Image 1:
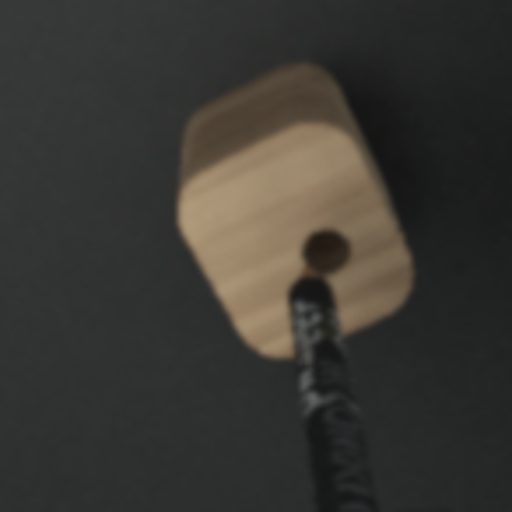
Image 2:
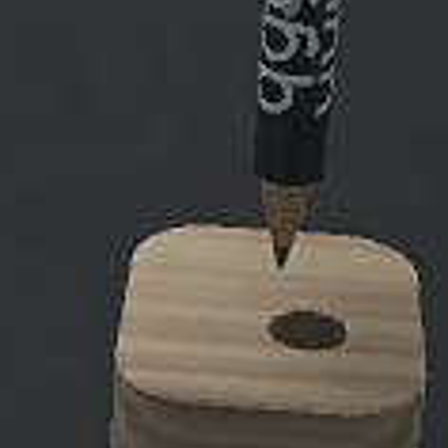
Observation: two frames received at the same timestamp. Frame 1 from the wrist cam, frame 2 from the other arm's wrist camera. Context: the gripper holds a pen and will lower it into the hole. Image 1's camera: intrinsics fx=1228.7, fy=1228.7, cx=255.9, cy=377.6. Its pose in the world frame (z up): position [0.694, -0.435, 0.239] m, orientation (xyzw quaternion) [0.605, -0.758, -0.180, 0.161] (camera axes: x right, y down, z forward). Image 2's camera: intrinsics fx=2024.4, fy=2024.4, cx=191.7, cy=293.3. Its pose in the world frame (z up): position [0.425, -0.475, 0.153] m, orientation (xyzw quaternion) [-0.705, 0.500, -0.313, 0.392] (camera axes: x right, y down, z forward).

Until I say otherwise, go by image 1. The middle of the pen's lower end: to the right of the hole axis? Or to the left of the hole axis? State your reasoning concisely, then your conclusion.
Leading end at (306, 268), hole at (326, 252)
Gap along the axis ≈ 6.6 mm
Pushed straight in, it lands at (303, 253)
Its miss has a component of 22.2 px to the left
Scale that way ≈ 5.77 px/mm
Offset = 22.2 / 5.77 = 3.8 mm
Answer: Left

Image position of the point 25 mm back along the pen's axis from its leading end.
(316, 332)

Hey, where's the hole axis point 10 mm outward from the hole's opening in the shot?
(330, 275)

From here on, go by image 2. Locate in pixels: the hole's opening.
(307, 328)

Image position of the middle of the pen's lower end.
(280, 266)

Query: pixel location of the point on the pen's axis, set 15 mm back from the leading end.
(290, 141)

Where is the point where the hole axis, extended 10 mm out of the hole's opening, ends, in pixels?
(315, 248)

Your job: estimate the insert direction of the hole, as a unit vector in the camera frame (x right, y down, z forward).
[-0.05, 0.87, 0.50]

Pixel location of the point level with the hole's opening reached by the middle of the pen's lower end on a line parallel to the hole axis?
(276, 318)

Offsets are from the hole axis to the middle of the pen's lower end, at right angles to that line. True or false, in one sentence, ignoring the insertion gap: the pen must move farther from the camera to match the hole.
False, it must not move farther from the camera.

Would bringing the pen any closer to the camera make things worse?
No
